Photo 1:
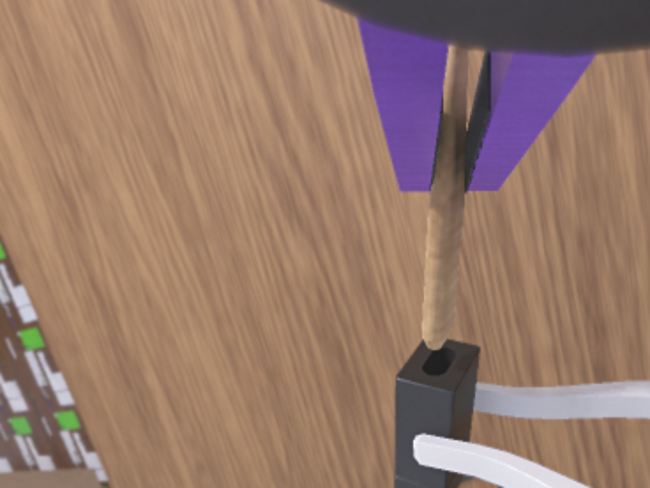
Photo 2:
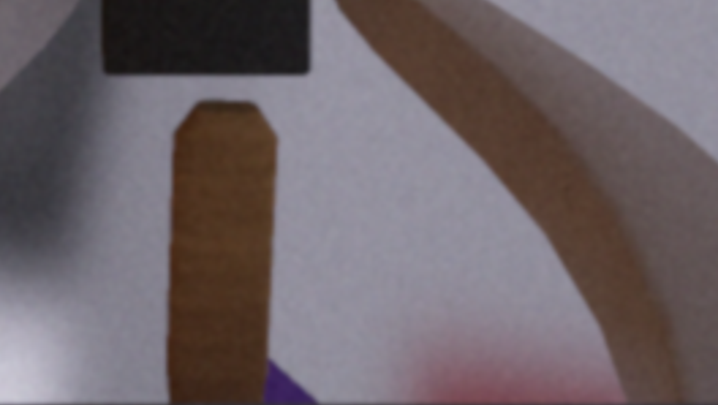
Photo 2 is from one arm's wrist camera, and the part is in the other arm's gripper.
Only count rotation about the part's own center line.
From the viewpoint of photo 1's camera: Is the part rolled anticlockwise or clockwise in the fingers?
clockwise
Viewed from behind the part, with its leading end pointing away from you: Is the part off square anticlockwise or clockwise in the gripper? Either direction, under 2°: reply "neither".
clockwise
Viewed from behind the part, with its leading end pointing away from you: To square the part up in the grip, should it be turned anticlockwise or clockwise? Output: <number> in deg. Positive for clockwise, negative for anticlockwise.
-22
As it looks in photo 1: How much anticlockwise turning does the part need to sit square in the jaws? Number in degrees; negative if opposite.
+22
